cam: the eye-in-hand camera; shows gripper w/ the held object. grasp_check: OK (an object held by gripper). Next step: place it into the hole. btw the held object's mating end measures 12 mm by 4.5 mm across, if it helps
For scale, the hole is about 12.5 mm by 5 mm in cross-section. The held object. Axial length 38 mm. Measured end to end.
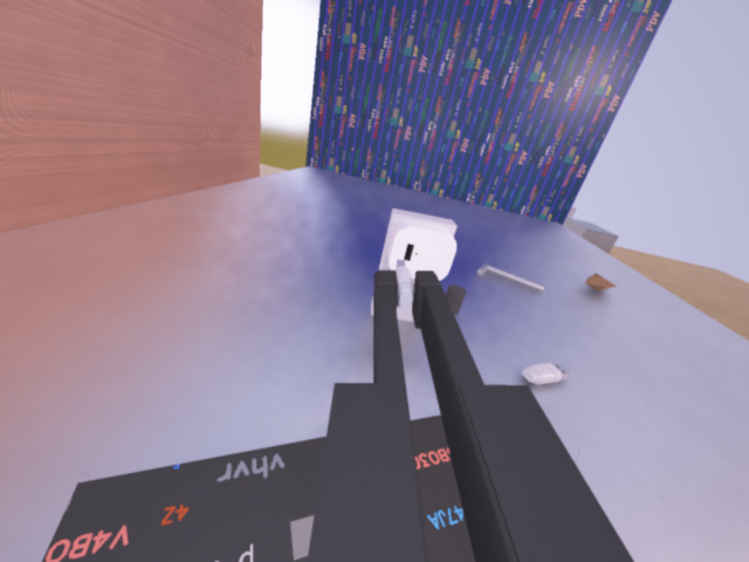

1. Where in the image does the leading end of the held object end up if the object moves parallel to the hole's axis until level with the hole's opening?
[396, 249]
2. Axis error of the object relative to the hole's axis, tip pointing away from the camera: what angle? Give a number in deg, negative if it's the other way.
0
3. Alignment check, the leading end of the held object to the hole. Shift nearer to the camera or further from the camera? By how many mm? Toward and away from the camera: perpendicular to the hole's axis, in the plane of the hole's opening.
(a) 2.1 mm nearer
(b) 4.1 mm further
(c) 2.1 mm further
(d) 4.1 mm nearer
b
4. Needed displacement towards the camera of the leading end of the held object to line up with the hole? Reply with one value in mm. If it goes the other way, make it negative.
-4.1
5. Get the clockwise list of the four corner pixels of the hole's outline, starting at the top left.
[407, 243], [414, 244], [410, 261], [403, 260]
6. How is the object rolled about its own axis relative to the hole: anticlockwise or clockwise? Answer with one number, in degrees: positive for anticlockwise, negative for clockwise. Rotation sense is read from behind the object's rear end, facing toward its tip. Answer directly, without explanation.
+10
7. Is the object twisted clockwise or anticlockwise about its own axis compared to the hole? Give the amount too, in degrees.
10 deg anticlockwise
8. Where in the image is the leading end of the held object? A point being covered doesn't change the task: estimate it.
[399, 268]
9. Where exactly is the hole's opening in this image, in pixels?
[408, 252]
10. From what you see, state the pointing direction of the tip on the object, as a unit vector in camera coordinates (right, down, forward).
[0.00, -0.45, 0.89]
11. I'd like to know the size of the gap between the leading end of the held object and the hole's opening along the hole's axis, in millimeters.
31.6
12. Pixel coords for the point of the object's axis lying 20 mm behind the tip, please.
[402, 284]
